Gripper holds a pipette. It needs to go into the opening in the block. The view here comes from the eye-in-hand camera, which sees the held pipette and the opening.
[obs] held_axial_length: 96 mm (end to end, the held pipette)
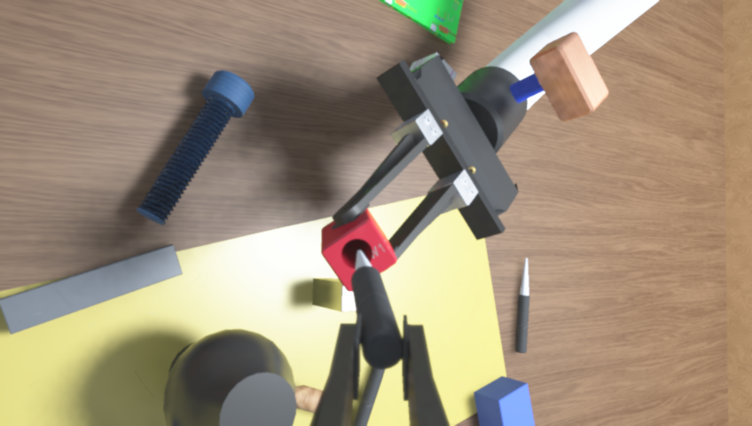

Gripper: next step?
Move the pipette 4.4 mm away from the camera. Then guide it straight in.
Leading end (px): [359, 252]
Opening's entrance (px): [357, 253]
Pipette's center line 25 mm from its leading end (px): [363, 269]
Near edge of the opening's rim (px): [353, 239]
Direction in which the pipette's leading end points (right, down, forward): [-0.10, -0.20, 0.98]
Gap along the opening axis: 13.2 mm
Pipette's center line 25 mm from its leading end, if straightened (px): [363, 269]
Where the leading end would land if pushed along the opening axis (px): [357, 244]
